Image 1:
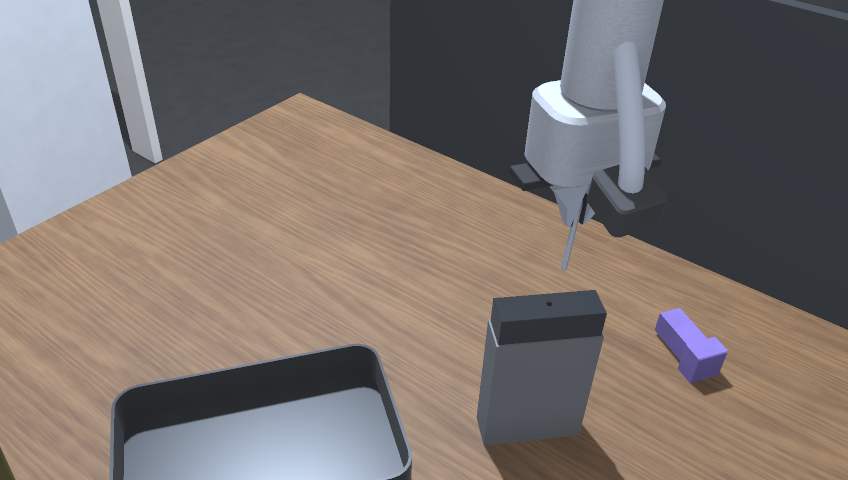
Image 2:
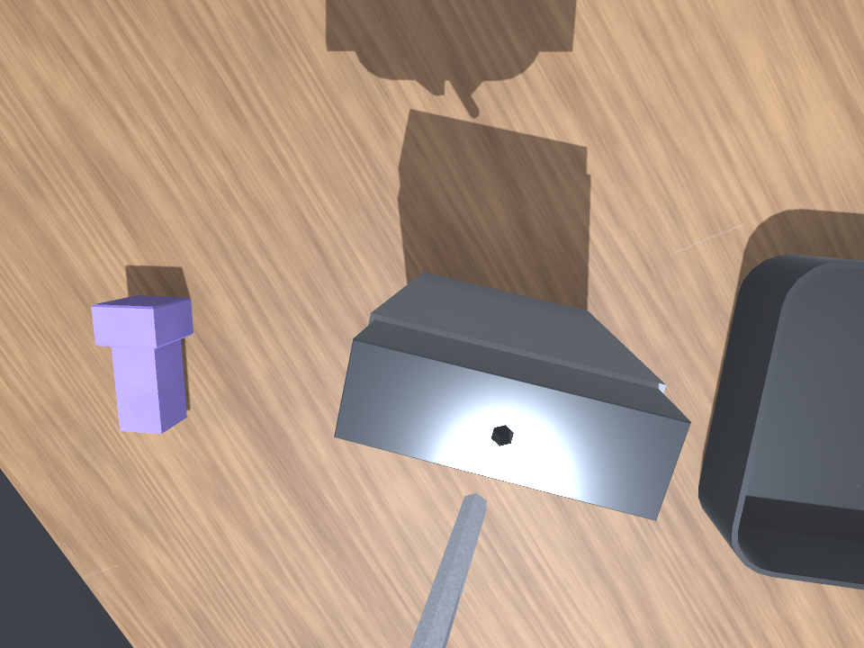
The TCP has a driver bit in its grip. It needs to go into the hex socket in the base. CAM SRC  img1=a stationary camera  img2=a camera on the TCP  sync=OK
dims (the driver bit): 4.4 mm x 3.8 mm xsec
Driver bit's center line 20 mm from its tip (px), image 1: [569, 244]
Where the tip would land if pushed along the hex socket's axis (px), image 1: [556, 303]
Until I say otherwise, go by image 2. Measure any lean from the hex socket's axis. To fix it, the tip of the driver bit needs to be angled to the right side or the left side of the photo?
It needs to be angled to the left side.
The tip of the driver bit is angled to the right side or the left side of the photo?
It is angled to the right side.
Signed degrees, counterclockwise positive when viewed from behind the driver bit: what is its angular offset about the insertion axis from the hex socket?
+11
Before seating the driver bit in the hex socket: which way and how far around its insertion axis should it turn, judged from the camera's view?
clockwise 11°
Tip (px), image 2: [475, 502]
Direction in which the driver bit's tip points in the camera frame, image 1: [-0.14, 0.90, 0.42]
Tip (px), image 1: [563, 269]
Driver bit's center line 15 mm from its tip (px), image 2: [453, 570]
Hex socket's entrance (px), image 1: [549, 303]
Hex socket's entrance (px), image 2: [502, 435]
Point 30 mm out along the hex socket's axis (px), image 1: [555, 272]
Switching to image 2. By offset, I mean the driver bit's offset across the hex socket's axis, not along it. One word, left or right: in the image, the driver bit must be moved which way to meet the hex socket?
right
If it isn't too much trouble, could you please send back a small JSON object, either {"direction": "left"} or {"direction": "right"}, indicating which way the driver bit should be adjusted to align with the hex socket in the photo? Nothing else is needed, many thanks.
{"direction": "right"}
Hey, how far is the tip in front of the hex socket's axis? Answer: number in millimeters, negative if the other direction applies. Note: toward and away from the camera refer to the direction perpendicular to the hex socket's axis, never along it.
+1.6
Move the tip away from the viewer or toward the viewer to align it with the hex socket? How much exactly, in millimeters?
1.6 mm away
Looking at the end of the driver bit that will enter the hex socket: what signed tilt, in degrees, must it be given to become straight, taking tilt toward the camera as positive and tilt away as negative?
-10°
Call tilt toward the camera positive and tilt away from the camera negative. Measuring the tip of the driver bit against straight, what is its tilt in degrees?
+10°
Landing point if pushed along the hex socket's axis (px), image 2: [479, 428]
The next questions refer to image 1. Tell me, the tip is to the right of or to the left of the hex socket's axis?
Right
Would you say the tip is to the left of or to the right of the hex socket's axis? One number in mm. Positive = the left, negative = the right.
-5.1
